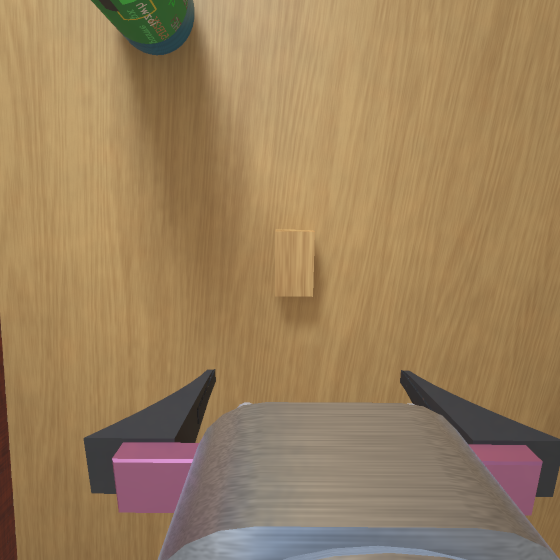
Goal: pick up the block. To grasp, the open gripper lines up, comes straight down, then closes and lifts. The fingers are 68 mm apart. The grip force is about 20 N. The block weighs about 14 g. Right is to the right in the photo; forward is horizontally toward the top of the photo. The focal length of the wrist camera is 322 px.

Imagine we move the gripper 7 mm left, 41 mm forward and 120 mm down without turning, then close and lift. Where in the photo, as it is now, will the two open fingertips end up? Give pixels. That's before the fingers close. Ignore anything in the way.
(236, 237) and (332, 237)

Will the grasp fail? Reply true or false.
false

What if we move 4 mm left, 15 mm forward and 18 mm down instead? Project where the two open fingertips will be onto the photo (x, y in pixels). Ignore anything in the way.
(213, 320) and (377, 321)

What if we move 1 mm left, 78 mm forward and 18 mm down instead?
(214, 159) and (396, 159)

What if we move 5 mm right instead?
(229, 375) and (414, 376)

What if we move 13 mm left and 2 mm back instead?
(180, 380) and (364, 381)
